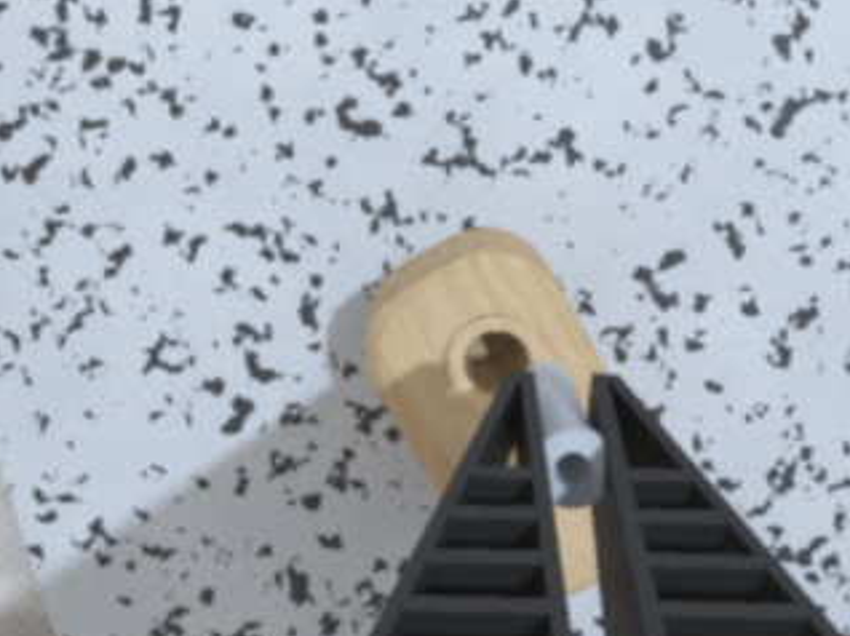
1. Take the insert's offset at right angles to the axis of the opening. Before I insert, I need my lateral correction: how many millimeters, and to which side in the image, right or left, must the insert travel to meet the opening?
5.7 mm, left
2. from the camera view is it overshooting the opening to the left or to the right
to the right
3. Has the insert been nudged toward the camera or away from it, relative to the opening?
Away from it
